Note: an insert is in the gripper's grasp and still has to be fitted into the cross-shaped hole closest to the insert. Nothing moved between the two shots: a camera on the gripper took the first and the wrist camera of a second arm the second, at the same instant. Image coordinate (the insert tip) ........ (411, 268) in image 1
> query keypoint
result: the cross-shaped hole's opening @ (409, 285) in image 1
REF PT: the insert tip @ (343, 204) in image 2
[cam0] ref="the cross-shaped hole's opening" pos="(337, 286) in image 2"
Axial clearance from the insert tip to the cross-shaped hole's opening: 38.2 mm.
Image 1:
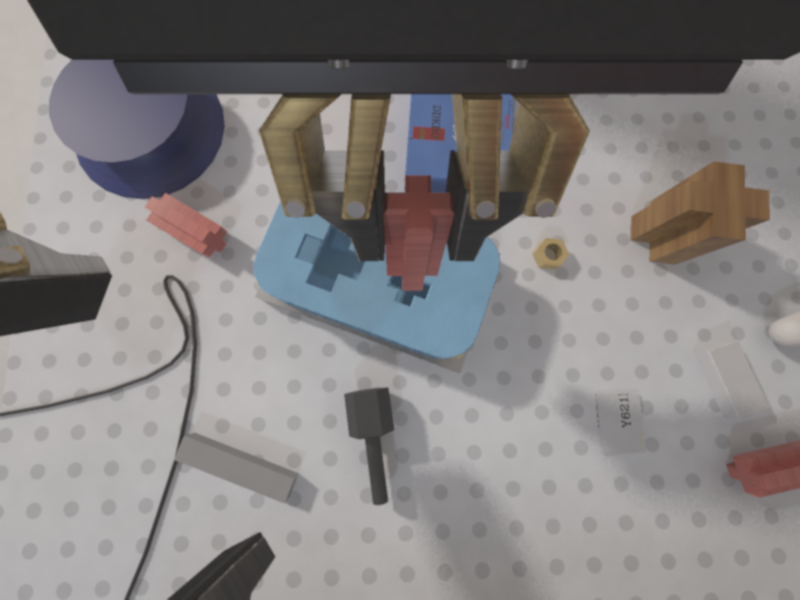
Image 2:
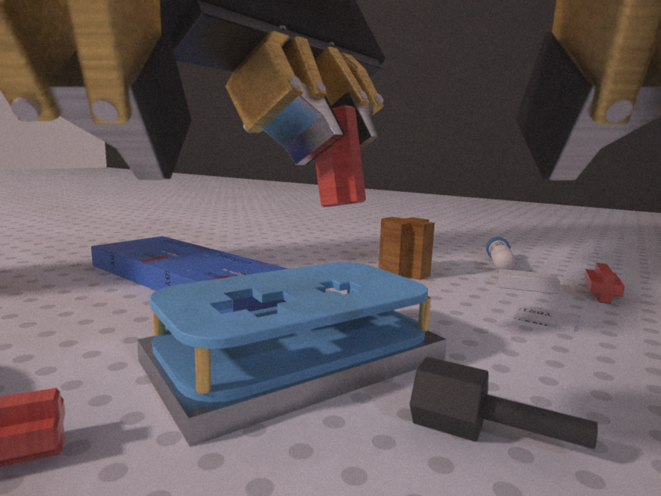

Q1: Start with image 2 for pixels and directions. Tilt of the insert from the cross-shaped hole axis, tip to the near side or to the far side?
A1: near side
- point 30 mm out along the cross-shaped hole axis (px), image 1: (412, 268)
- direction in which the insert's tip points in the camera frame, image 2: [0.13, 0.99, 0.10]
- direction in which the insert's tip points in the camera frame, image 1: [0.00, 0.33, 0.94]
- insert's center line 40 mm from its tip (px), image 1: (418, 202)
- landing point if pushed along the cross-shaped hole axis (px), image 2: (340, 288)
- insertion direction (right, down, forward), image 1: [-0.01, 0.14, 0.99]
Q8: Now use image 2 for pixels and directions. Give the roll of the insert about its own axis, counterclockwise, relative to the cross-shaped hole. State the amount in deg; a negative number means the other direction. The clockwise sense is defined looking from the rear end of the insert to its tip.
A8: 20
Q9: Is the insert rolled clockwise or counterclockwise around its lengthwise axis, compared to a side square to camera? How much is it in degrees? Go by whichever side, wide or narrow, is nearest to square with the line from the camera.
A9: clockwise, 34°
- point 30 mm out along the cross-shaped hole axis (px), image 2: (339, 222)
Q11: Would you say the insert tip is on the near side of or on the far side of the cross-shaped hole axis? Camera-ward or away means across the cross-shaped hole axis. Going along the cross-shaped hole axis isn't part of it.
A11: near side
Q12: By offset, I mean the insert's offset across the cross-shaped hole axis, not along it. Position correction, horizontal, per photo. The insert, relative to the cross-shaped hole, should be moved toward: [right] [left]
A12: Left
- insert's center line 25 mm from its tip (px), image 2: (336, 147)
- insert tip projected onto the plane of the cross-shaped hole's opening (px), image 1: (408, 289)
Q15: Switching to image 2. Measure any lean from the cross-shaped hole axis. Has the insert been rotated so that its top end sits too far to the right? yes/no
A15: no
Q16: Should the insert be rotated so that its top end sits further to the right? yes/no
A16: yes
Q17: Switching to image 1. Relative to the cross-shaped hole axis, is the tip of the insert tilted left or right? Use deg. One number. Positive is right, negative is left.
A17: 0
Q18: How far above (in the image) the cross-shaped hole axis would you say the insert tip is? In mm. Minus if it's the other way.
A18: -2.1
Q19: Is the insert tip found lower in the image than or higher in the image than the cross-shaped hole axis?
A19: lower
